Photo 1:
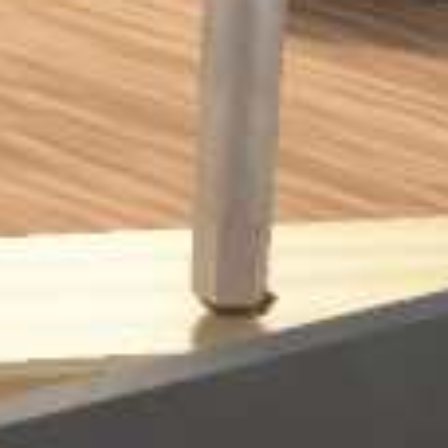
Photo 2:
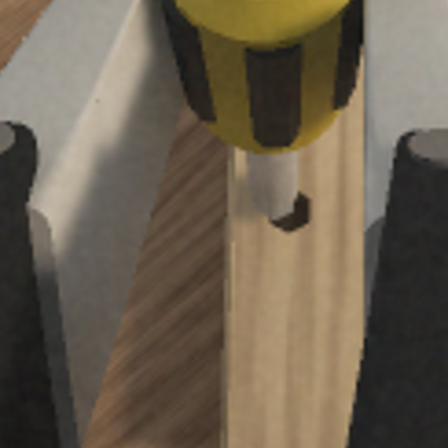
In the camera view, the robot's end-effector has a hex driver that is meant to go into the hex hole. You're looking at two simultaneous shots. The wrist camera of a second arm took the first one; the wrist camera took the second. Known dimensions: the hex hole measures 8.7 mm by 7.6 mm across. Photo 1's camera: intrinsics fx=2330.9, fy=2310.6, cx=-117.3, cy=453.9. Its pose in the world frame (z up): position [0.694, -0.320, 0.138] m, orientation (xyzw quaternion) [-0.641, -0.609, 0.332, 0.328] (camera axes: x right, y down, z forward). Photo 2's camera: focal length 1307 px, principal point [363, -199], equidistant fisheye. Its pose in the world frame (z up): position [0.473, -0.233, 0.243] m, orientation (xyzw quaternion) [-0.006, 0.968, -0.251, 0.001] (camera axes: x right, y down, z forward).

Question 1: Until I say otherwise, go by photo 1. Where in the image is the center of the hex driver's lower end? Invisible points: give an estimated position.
[228, 293]
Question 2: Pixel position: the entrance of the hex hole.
[237, 298]
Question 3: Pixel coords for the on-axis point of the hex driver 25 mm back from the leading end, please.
[241, 65]
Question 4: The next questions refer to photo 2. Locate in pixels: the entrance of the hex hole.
[288, 210]
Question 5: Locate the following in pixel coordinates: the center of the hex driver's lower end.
[274, 199]
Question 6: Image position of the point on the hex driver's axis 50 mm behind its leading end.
[271, 128]
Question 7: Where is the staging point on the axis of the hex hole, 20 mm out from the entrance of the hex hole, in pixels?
[282, 186]
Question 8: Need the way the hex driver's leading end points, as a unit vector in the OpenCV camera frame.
[-0.05, 0.48, 0.87]
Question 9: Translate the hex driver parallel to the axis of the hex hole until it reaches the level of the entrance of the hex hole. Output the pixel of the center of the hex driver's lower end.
[275, 201]
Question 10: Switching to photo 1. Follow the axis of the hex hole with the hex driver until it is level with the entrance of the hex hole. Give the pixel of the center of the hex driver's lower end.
[227, 310]
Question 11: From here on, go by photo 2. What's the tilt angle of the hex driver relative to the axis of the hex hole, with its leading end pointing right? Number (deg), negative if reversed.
-3
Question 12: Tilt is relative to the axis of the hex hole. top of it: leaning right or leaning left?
right
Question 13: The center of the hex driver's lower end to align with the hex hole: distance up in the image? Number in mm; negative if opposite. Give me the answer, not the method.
-1
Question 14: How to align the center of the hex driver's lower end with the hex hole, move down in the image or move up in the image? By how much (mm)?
down, 1 mm
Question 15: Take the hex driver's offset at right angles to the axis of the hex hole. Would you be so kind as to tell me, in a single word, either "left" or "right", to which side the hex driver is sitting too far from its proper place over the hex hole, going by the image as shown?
left
